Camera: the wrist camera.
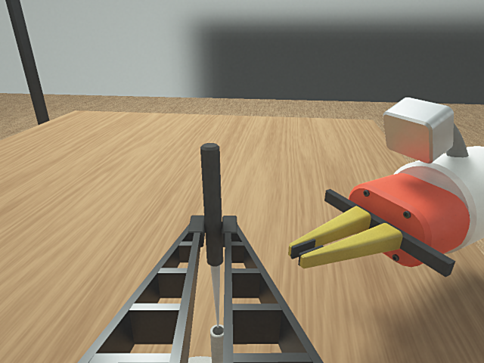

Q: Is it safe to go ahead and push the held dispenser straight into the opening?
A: Yes. It's lined up and straight, so guide it straight in.
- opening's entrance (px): (218, 330)
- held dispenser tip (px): (218, 326)
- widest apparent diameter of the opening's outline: 11 px
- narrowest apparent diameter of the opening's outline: 9 px
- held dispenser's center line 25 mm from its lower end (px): (216, 292)
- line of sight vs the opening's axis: 41 deg
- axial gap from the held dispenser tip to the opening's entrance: 2.8 mm
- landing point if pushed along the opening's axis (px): (218, 330)
